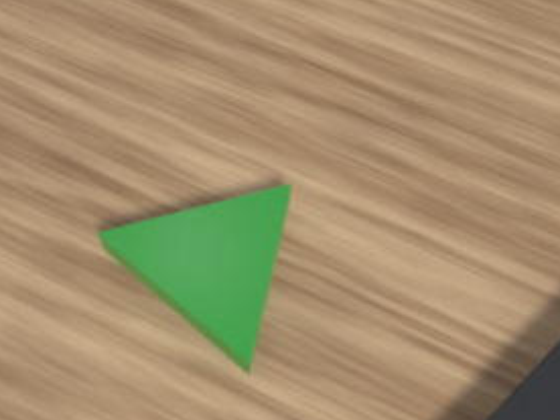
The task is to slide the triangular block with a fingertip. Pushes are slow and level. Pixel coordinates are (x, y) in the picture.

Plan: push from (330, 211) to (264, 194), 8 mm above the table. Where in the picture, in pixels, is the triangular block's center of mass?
(213, 264)

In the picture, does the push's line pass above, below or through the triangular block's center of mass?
Above it

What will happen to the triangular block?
It slides, and turns counterclockwise by about 20° (seen from above).
